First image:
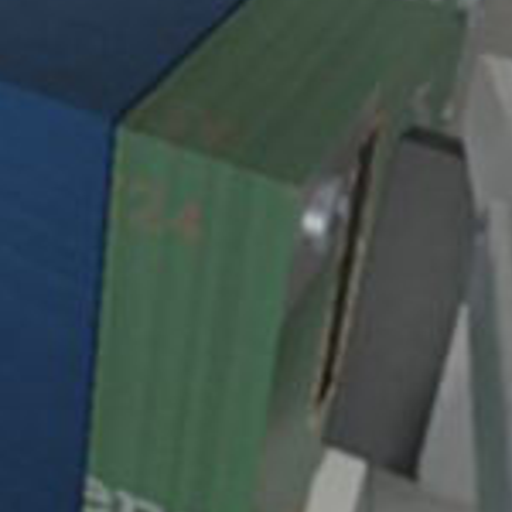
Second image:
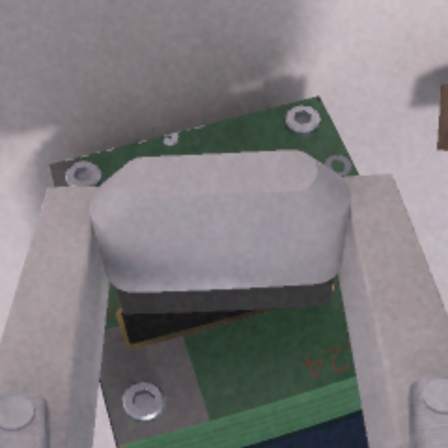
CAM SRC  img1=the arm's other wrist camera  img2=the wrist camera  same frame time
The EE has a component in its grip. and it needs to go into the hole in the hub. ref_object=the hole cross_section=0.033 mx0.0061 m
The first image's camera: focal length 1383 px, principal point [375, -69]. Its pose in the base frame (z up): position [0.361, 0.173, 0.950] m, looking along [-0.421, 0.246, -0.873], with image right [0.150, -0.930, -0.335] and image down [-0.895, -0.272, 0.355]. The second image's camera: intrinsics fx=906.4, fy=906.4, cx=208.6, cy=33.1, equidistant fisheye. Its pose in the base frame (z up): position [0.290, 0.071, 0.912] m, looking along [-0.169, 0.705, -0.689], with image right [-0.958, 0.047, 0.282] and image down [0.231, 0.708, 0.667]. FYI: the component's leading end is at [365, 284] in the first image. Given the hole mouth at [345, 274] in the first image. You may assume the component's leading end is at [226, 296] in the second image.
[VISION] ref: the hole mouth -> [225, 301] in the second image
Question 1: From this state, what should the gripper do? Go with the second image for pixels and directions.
Turn the component 15 degrees counterclockwise, as seen from its tail end. Then slide it straight in.

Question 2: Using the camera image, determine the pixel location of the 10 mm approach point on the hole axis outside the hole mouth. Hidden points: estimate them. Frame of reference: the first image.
[442, 309]

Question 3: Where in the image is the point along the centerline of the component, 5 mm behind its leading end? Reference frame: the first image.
[413, 301]

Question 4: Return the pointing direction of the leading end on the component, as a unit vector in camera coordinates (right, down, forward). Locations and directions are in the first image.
[-0.93, -0.27, 0.25]

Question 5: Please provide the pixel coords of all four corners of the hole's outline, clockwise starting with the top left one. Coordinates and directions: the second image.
[120, 312], [316, 257], [329, 288], [129, 344]

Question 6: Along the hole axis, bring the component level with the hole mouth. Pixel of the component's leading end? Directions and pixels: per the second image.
[226, 303]

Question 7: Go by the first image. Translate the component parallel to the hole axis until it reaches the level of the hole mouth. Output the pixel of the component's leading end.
[344, 276]
